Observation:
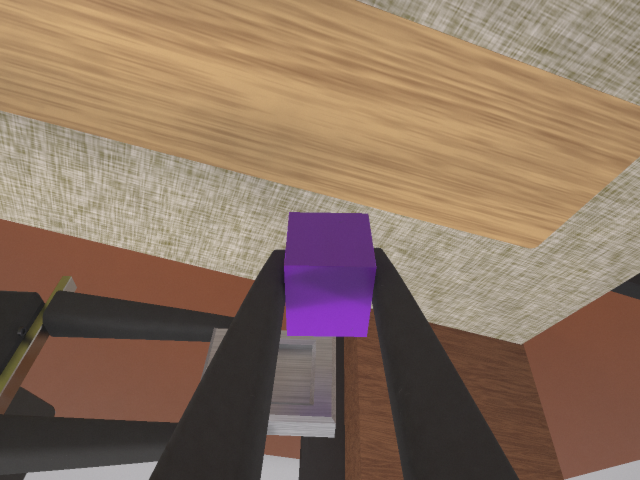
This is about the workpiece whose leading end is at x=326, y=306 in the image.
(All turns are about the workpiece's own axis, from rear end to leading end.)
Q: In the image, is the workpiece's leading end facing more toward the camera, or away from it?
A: Away
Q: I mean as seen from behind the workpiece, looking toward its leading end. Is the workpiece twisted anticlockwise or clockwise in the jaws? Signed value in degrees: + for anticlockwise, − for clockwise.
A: 0.1
